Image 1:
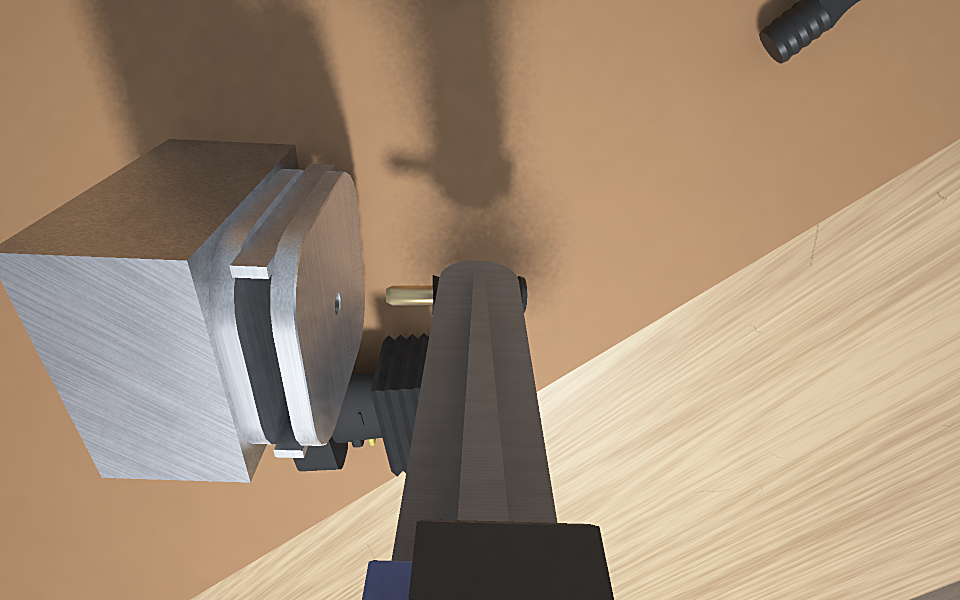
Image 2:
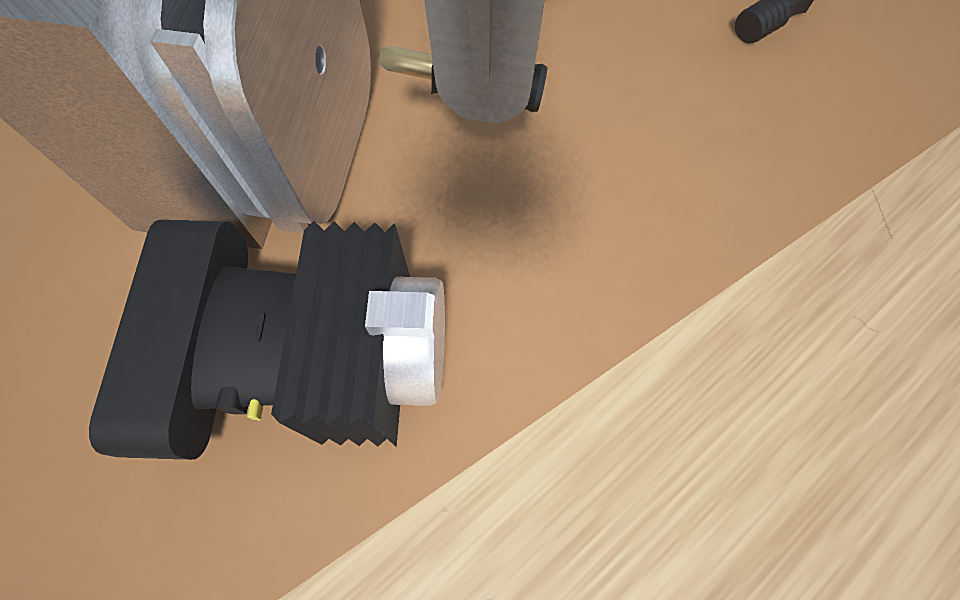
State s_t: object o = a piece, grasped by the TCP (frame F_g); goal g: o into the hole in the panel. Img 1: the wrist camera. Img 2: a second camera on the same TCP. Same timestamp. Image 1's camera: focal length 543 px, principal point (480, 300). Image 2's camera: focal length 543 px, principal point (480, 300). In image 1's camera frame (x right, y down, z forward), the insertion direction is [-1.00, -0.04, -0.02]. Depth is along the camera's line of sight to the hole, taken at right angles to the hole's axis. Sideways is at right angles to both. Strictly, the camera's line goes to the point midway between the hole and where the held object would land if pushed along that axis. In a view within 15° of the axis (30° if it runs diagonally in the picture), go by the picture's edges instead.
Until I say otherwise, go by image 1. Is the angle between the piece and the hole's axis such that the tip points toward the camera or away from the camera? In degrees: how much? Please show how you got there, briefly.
If it were straight, the piece would be seen about 81° from end-on
It's seen about 86° from end-on
Its back end leans 86 - 81 = 5° away from the camera, so its tip points toward the camera
Answer: Toward, 5°
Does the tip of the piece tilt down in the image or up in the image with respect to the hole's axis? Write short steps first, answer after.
Tip at (386, 295)
30 mm back along its center line: (487, 295)
If it were straight, that would be at (488, 299)
The difference has a component of 4.4 px up in the image
At about 3.37 px/mm, that's 4.4 / 3.37 = 1.3 mm
Its back end leans asin(1.3 / 30) = 2° that way, so its tip points down in the image
Answer: Down
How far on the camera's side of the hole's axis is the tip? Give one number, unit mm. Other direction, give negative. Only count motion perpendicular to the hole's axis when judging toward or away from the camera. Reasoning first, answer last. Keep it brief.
Image 1: tip at (386, 295), hole at (337, 304)
Image 2: tip at (381, 56), hole at (320, 59)
Let g be the gap along the axis, d the offset away from image 1's camera, and s the offset downward in image 1
s ≈ -3.3 mm
In image 1 it looks 13.7 mm out along the axis: 0.97 g + 0.23 d = 13.7
In image 2 it looks -2.4 mm across the axis (down is positive): 0.98 d + 0.21 s = -2.4
Solving: g = 14.5 mm, d = -1.7 mm
Answer: 1.7
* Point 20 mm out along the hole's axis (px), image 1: (405, 307)
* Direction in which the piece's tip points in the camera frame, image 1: [-0.99, 0.00, -0.11]
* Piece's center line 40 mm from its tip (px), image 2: (538, 88)
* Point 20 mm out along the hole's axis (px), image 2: (399, 69)
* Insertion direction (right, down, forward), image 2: [-0.99, -0.14, 0.06]
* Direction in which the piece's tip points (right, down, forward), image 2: [-0.98, -0.19, -0.02]
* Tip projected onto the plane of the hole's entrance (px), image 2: (325, 49)
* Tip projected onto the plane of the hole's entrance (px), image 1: (336, 293)
